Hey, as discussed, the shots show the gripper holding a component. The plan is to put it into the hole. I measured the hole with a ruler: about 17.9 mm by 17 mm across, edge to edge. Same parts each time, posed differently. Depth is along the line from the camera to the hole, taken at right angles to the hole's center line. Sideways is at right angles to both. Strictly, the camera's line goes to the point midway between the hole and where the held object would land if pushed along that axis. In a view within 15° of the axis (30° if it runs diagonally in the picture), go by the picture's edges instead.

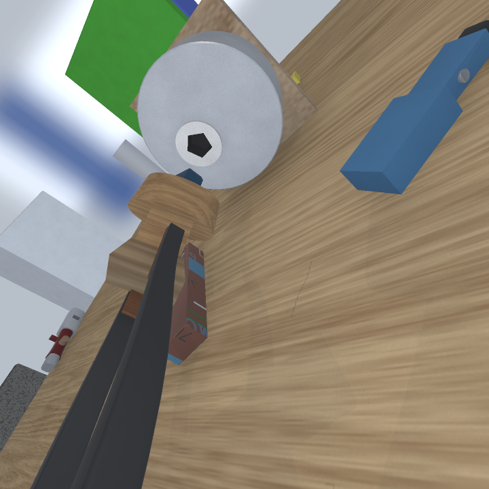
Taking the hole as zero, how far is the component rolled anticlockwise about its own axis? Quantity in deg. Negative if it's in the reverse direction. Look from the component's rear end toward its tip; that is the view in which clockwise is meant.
20
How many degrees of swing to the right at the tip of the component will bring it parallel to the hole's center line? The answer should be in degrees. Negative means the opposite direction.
-1
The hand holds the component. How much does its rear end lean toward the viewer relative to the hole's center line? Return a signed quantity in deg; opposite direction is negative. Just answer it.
-7
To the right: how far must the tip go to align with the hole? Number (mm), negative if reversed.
-3.3
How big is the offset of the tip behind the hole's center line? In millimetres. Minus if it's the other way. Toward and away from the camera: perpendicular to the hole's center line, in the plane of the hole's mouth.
1.2
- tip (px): [190, 178]
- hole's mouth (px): [198, 145]
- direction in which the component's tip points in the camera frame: [0.14, -0.71, 0.69]

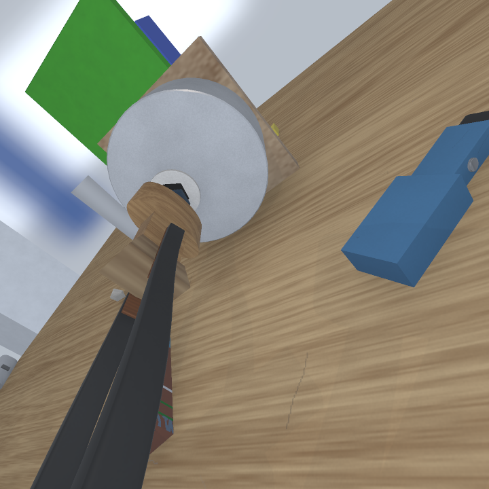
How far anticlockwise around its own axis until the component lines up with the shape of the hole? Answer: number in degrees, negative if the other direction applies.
-3
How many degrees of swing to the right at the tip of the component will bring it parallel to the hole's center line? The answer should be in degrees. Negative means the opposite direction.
0
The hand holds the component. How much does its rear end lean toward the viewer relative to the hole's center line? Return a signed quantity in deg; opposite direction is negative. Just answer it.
0
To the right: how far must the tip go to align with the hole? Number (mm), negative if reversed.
-2.2
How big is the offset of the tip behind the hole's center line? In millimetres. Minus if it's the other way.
0.8
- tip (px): [176, 198]
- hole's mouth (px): [174, 195]
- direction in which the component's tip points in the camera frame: [0.00, -0.56, 0.83]

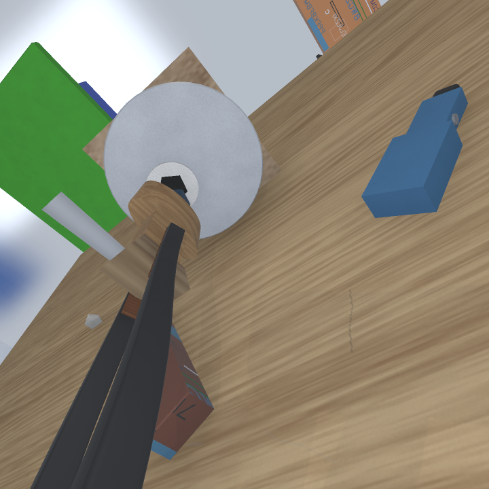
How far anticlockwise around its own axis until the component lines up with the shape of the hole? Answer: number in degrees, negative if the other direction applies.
-1
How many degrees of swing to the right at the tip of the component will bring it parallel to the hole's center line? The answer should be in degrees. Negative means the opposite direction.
-9
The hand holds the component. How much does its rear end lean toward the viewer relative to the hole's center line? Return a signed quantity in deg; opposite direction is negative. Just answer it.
-11
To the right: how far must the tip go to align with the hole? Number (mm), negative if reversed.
-2.8
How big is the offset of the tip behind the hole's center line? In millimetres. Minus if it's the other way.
5.1
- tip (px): [177, 198]
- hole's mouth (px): [172, 188]
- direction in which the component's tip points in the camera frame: [0.00, -0.56, 0.83]

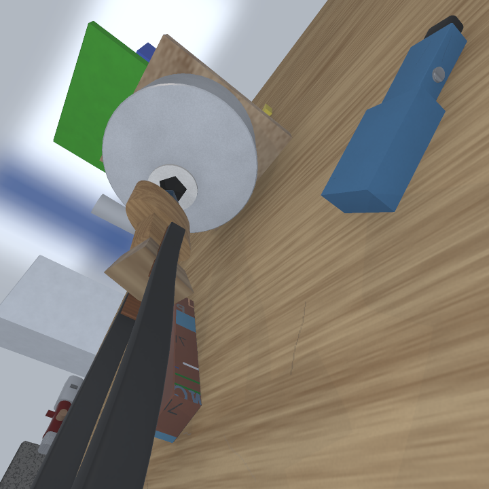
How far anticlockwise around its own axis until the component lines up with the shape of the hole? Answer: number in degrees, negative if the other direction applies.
21
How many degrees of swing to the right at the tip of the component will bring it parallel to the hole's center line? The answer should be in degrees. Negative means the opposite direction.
6
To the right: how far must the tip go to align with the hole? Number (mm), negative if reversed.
1.3
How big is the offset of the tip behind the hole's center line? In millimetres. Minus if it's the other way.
1.9
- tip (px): [165, 198]
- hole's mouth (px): [172, 189]
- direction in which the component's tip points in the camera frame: [-0.11, -0.58, 0.81]
